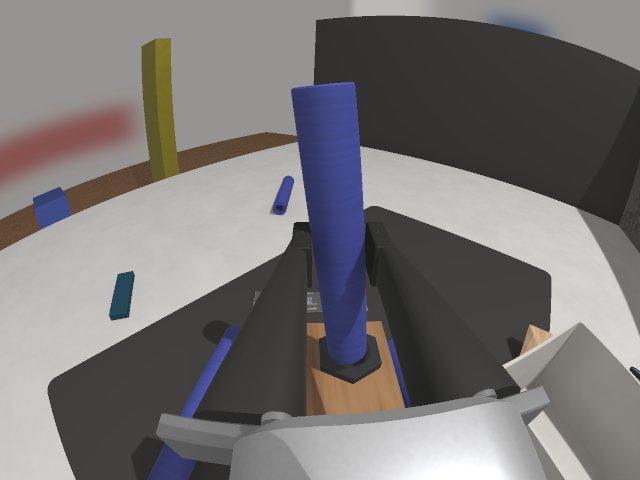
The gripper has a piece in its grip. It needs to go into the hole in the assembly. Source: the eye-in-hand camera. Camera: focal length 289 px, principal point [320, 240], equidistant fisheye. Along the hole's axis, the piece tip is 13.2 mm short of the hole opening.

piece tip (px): [347, 348]
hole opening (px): [349, 350]
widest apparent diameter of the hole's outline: 35 px
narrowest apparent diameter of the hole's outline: 27 px
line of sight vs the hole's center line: 38.8°
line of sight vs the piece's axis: 37.6°
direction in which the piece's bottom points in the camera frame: [0.11, 0.86, 0.51]
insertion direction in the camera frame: [-0.04, 0.87, 0.50]
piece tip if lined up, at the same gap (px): [352, 337]
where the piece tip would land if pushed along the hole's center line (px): [345, 361]
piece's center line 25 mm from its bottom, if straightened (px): [352, 319]
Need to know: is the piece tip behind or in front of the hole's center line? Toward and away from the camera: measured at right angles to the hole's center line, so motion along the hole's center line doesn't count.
in front
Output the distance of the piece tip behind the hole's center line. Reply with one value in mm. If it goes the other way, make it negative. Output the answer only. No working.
-9.4
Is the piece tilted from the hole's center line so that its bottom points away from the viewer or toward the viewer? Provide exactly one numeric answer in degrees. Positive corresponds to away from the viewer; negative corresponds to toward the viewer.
2.3
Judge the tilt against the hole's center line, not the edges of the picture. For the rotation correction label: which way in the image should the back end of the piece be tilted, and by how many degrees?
Right, 8.2°
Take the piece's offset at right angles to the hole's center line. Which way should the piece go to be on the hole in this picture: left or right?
right
